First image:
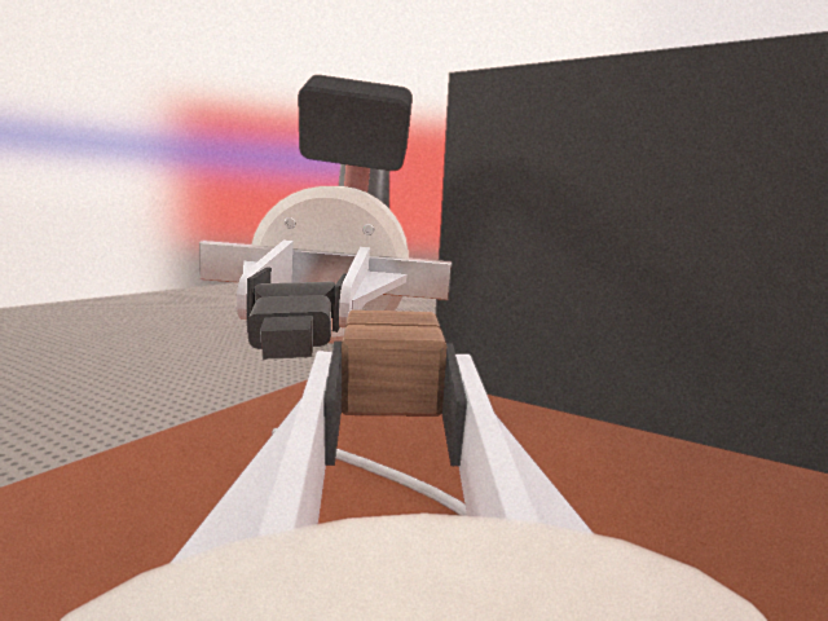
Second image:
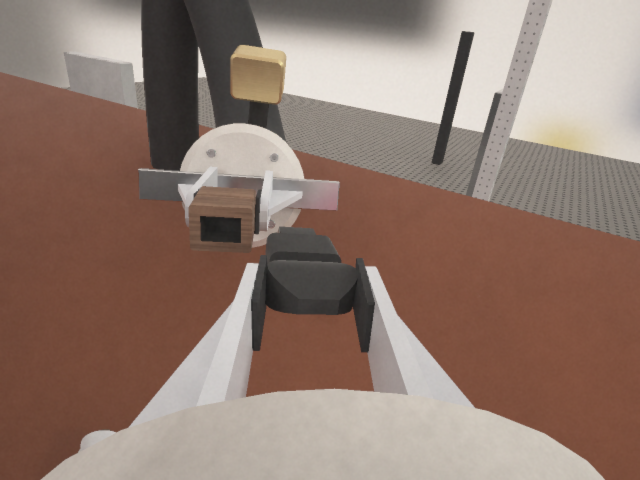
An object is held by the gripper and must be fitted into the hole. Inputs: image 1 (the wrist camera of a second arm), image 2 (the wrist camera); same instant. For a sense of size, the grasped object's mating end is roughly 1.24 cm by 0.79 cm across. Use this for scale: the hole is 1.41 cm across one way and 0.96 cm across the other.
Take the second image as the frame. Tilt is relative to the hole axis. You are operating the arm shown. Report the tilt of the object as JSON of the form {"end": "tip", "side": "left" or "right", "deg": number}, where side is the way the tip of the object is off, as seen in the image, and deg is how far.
{"end": "tip", "side": "left", "deg": 5}
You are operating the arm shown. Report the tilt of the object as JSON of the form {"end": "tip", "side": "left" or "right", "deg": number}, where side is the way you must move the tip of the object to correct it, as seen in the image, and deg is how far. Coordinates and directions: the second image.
{"end": "tip", "side": "right", "deg": 5}
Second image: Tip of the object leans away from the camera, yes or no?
Yes
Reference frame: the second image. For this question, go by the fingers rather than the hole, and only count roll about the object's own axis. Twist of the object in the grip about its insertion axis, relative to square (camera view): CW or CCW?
CW
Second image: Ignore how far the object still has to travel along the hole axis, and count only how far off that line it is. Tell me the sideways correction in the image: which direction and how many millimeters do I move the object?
Left, 26 mm
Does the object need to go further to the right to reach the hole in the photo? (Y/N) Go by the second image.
N
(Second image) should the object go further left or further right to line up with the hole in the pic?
further left
